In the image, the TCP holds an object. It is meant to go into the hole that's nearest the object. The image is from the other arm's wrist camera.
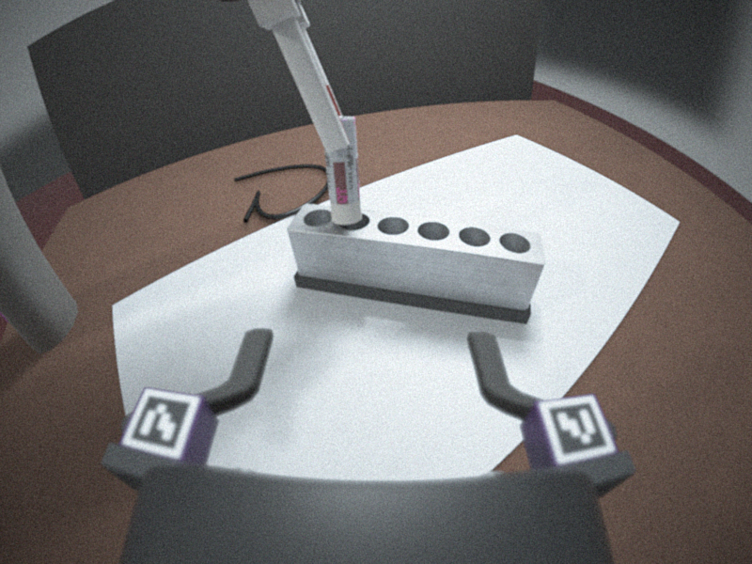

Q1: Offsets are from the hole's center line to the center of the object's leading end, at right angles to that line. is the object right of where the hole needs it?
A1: no
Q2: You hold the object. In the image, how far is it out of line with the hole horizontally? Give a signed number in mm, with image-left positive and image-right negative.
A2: +5.0 mm
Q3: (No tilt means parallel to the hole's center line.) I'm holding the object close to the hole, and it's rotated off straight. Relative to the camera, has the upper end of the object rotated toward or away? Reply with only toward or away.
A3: away
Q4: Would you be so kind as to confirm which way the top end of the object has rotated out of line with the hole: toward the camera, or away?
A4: Away
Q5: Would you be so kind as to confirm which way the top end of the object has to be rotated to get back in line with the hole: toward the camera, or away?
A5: Toward
